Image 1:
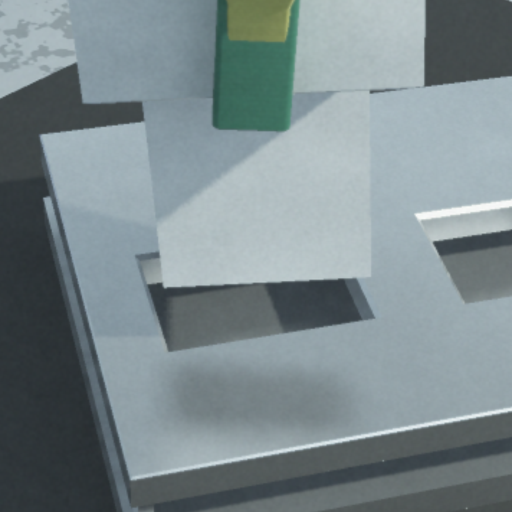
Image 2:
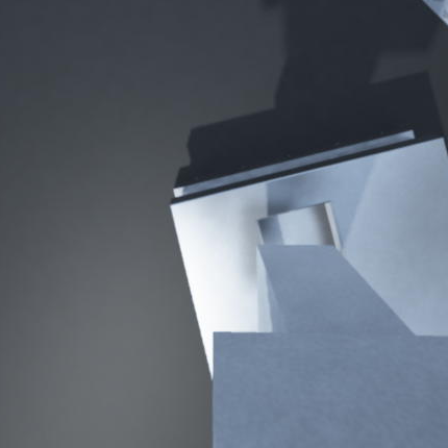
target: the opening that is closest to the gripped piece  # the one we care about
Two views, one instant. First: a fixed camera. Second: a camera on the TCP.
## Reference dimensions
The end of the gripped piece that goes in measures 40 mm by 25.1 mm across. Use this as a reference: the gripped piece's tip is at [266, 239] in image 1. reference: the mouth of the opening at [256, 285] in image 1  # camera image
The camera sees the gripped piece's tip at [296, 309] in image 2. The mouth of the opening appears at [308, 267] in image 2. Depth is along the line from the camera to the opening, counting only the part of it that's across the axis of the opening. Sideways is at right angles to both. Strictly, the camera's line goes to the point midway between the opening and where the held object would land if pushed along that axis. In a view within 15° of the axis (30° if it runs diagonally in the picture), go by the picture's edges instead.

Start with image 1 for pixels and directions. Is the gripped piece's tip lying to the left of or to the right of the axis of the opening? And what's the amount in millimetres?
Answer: right, 1.7 mm

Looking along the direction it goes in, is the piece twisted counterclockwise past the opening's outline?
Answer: No.

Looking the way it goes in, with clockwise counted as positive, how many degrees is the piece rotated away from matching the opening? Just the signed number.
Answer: +14

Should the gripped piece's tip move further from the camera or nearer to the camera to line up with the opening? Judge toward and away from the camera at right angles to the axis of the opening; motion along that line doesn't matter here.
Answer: further

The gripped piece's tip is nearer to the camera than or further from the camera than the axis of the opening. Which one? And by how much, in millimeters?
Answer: nearer, 10.8 mm
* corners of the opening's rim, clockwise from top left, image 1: [139, 257], [335, 228], [376, 315], [168, 348]
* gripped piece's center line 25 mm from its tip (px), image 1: [260, 139]
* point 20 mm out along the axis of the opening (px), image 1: [259, 211]
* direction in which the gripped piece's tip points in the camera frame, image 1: [0.03, 0.79, 0.61]
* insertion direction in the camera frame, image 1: [-0.05, 0.81, 0.59]
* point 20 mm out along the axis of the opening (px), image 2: [328, 302]
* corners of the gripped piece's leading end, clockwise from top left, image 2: [256, 244], [333, 245], [338, 378], [258, 376]
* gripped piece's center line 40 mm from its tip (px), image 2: [350, 431]
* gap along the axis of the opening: 21.6 mm
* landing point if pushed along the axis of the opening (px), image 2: [280, 270]
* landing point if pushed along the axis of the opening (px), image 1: [262, 320]

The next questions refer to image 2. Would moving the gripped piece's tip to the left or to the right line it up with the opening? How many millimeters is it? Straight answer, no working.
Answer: right, 10.3 mm

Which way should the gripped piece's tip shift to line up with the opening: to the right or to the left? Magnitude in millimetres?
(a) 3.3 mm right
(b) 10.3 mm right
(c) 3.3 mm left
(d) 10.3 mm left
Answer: b
